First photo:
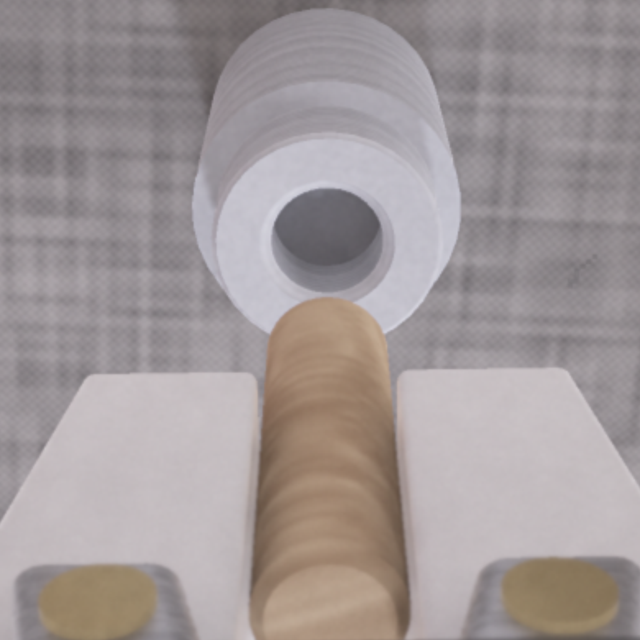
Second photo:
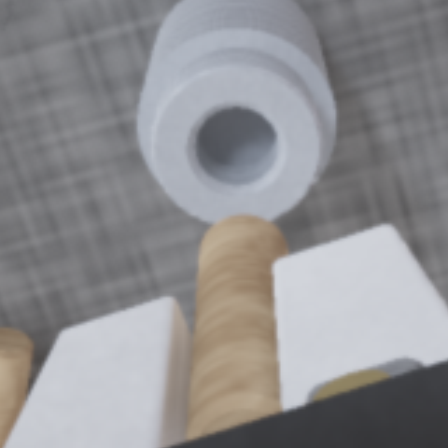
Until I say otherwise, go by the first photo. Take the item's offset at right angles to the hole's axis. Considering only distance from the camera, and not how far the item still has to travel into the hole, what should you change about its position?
Move it farther from the camera
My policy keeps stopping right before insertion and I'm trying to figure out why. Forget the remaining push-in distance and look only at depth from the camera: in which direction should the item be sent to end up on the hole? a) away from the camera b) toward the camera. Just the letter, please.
a
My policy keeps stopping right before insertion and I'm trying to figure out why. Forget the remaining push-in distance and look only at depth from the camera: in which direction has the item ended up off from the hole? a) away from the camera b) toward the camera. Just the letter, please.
b
